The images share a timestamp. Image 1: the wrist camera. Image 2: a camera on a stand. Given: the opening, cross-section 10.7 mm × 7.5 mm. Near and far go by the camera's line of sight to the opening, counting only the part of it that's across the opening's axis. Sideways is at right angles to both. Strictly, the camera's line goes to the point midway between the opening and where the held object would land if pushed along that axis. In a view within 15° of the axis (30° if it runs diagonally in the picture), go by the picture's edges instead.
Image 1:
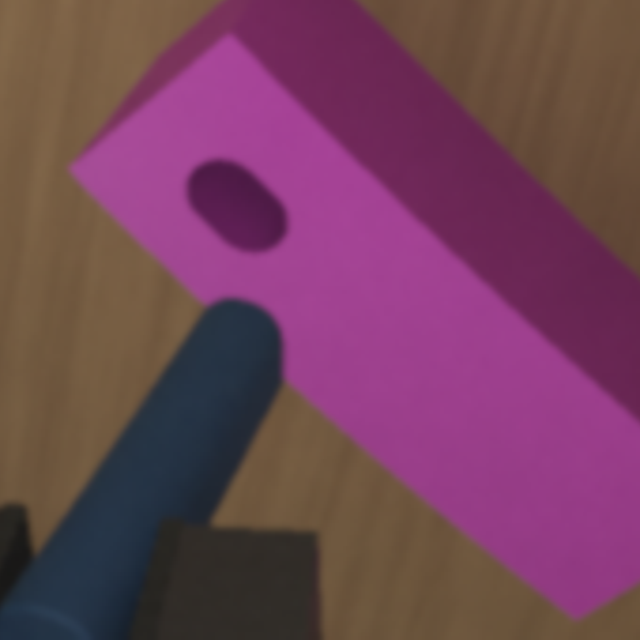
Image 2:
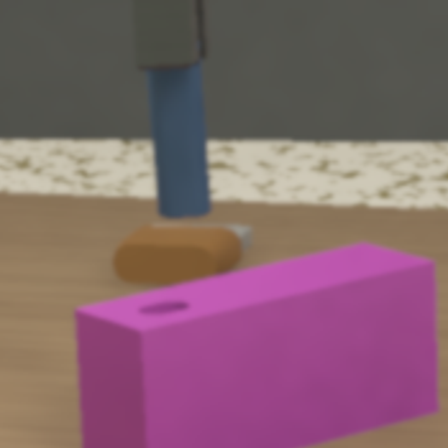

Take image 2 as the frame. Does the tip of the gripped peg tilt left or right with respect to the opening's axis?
Right

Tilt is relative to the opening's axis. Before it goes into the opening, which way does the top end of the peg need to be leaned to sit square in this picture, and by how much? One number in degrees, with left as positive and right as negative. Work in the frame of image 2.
-2°
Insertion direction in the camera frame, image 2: [0.07, 0.95, 0.29]
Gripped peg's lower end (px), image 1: [242, 349]

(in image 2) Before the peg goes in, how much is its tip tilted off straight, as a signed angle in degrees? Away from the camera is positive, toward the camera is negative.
+4°

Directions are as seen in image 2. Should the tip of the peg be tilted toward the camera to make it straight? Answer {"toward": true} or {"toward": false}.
{"toward": true}
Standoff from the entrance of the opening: 17.8 mm
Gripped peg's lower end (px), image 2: [185, 213]

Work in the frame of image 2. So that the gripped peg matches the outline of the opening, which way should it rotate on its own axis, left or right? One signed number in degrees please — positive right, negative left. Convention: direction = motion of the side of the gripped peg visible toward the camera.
43

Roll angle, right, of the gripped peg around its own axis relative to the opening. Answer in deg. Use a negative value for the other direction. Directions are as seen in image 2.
-43
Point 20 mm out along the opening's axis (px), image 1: [182, 314]
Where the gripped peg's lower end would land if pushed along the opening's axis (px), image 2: [189, 301]
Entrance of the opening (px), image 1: [236, 206]
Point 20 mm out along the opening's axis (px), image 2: [159, 207]
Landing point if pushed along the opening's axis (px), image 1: [283, 250]
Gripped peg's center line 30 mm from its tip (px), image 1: [112, 565]
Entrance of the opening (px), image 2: [164, 307]

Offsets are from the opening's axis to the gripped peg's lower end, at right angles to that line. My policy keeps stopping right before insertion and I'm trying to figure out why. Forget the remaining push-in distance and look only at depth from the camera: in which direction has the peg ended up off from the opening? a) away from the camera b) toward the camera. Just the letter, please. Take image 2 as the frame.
a

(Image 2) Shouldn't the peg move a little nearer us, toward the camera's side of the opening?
Yes
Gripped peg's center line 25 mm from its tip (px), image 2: [175, 87]
